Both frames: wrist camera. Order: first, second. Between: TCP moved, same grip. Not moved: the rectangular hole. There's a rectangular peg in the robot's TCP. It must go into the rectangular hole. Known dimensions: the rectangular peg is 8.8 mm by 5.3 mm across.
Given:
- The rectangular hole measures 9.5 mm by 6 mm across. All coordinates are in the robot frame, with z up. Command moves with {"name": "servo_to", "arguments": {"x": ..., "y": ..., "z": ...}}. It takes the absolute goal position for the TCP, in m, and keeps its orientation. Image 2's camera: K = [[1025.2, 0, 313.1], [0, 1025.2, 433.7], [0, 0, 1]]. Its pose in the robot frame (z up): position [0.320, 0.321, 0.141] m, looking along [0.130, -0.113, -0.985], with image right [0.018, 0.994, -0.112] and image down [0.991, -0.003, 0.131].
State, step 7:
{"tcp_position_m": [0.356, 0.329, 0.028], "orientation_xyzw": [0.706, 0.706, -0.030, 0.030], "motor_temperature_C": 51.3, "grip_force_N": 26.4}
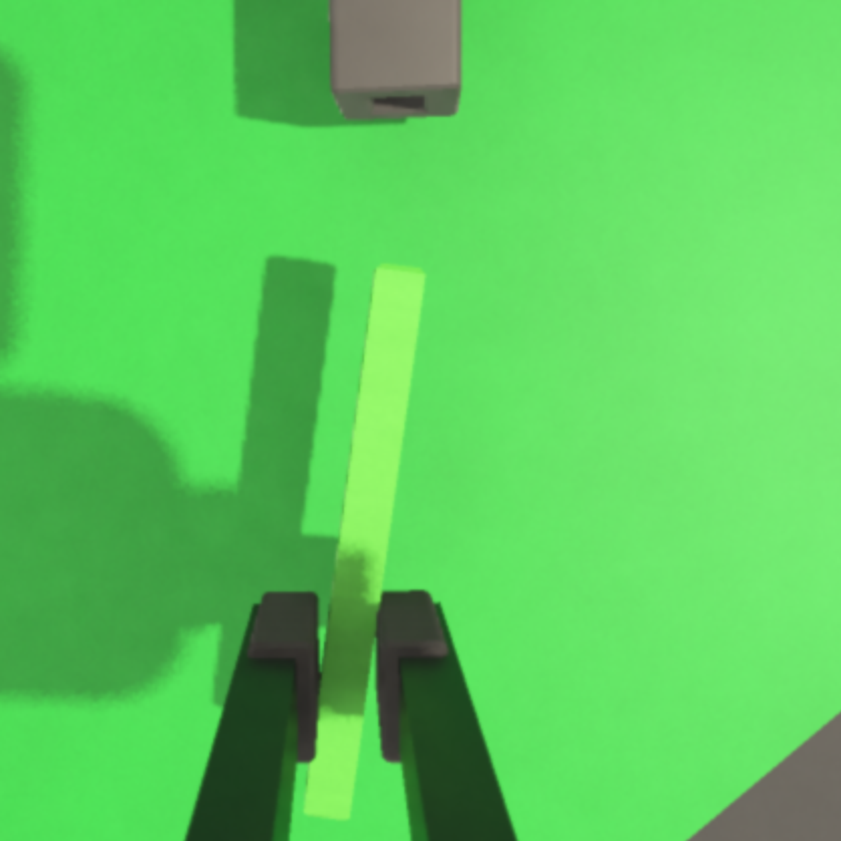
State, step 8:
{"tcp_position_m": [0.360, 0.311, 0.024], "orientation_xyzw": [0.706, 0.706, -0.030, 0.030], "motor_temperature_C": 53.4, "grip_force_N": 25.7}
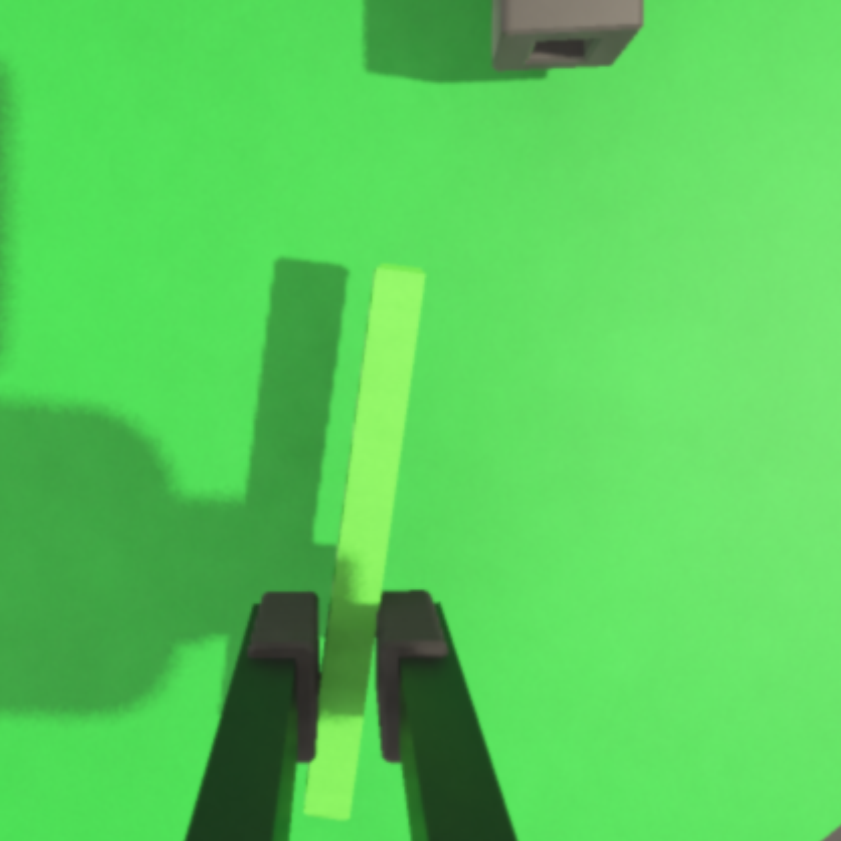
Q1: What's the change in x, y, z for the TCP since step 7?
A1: [0.004, -0.018, -0.004]
